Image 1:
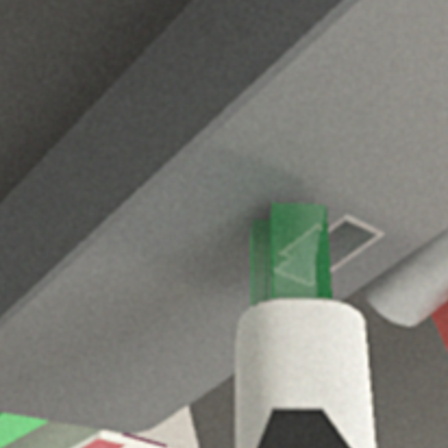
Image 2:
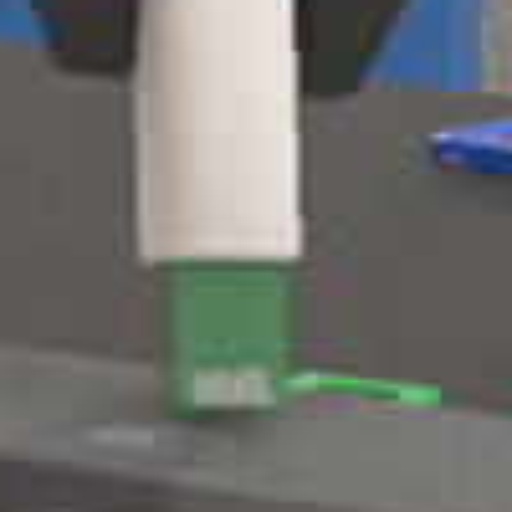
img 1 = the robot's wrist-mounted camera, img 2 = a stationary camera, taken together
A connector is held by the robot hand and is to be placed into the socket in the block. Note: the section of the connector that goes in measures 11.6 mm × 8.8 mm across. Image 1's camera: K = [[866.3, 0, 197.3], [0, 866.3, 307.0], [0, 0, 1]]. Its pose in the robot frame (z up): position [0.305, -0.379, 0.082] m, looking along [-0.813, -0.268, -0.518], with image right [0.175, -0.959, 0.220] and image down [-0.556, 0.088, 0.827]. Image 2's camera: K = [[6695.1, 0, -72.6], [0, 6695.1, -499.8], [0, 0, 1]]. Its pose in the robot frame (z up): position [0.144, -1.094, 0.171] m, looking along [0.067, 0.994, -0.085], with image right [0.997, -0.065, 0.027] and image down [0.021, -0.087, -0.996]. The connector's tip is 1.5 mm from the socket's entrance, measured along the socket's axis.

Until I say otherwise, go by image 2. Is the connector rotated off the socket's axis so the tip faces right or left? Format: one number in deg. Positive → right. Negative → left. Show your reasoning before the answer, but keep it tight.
Tip at [224, 410]
30 mm back along its center line: [215, 117]
If it were straight, that would be at [233, 121]
The difference has a component of 17.5 px left
At about 9.74 px/mm, that's 17.5 / 9.74 = 1.8 mm
Its back end leans asin(1.8 / 30) = 3° that way, so its tip points right
Final answer: +3

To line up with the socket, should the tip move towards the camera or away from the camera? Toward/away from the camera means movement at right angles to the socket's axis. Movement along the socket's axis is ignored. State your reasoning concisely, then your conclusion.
Image 2: tip at [224, 410], socket at [161, 440]
Image 1: tip at [294, 231], socket at [327, 252]
Let g be the gap along the axis, d the offset away from image 2's camera, and s the offset to the right in image 2
s ≈ 6.3 mm
In image 2 it looks 3.2 mm out along the axis: 0.98 g + 0.22 d = 3.2
In image 1 it looks -3.0 mm across the axis (right is positive): -0.81 d + 0.58 s = -3.0
Solving: g = 1.4 mm, d = 8.2 mm
Final answer: Towards

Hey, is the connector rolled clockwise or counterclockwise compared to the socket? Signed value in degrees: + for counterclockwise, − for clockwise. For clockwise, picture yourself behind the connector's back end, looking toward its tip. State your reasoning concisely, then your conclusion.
Across its tip, its midline runs from [169, 411] to [278, 409]
Matched to the socket, that would run from [173, 412] to [274, 408]
So it's rolled about 43° counterclockwise
Final answer: +43

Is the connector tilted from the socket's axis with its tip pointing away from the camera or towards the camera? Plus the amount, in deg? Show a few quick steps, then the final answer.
If it were straight, the connector would be seen about 77° from end-on
It's seen about 91° from end-on
Its back end leans 91 - 77 = 14° away from the camera, so its tip points towards the camera
Final answer: Towards, 14°

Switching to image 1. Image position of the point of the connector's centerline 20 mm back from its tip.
[299, 369]

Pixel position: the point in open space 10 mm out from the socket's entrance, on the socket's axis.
[350, 312]

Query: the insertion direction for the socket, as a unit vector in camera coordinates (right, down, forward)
[-0.22, -0.83, 0.52]

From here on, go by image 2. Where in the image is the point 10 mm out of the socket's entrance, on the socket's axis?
[164, 343]

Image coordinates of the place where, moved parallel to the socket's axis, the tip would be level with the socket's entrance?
[223, 424]

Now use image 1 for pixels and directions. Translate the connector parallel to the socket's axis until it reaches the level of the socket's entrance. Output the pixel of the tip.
[291, 222]

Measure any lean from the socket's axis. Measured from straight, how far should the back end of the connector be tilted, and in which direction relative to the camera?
5°, away from the camera

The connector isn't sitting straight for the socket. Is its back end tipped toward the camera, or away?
Toward

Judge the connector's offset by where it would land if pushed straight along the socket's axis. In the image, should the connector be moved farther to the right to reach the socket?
Yes
